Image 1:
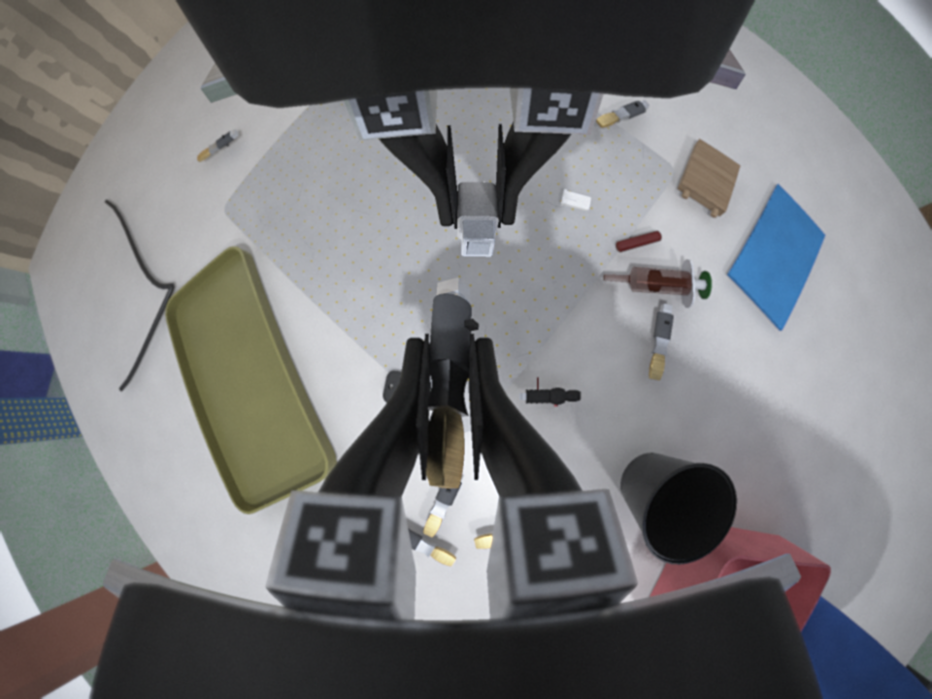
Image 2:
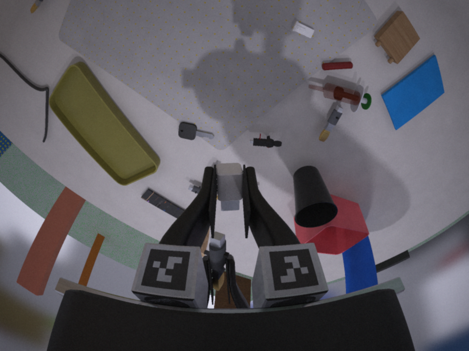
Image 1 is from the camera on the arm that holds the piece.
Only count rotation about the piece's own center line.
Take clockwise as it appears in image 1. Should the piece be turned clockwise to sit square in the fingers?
Yes

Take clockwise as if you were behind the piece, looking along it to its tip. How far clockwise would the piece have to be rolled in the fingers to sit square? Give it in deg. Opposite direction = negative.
29.1

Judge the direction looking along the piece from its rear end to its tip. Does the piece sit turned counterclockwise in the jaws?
Yes
